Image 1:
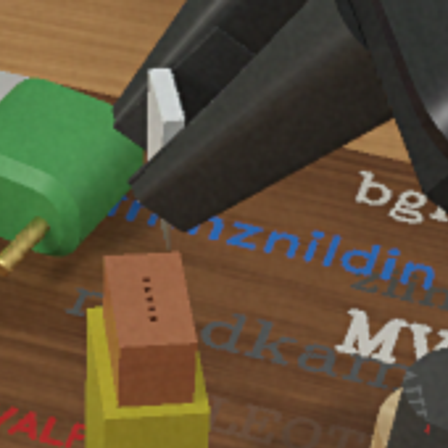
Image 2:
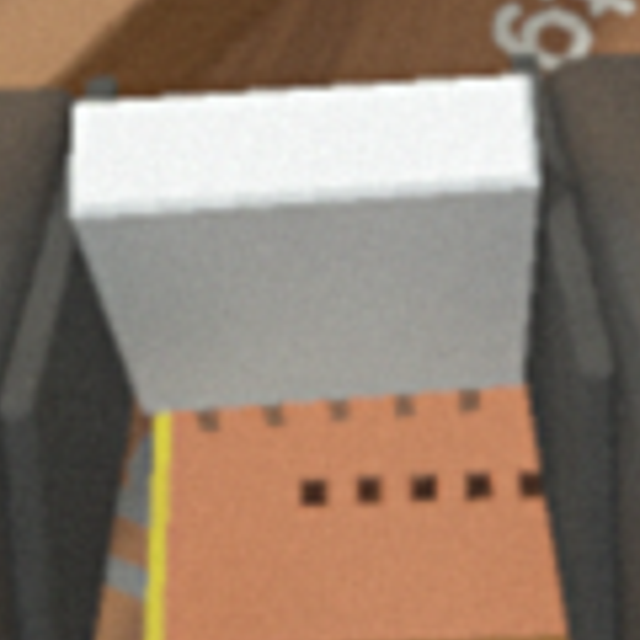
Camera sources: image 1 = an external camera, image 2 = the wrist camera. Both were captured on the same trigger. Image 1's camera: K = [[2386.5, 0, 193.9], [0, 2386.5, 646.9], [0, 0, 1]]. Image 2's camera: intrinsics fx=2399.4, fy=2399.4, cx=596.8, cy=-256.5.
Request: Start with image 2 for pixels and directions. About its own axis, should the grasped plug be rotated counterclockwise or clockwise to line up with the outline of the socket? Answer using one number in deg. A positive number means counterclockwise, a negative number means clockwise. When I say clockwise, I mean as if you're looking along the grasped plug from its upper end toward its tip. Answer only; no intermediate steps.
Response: -3

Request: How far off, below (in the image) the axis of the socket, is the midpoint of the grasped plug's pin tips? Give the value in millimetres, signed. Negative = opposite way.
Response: 1

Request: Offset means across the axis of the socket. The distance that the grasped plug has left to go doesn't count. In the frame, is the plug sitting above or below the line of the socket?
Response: Below

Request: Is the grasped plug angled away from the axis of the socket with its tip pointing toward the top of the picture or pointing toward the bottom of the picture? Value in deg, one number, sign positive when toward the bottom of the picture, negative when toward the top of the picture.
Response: 1
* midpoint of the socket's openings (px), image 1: (150, 298)
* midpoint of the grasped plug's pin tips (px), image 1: (163, 229)
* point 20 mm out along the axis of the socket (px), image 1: (153, 209)
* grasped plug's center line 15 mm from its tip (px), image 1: (165, 157)
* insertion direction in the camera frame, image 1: [-0.05, 0.64, 0.77]
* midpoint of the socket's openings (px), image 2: (424, 488)
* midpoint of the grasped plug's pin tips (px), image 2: (340, 412)
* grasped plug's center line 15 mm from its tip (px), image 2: (323, 285)
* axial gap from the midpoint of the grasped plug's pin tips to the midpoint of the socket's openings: 18 mm
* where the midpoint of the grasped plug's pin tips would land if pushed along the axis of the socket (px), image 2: (360, 520)
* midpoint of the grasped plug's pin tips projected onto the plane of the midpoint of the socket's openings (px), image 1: (159, 309)

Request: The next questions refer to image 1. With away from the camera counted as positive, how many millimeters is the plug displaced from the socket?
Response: -3 mm

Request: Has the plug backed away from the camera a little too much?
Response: No
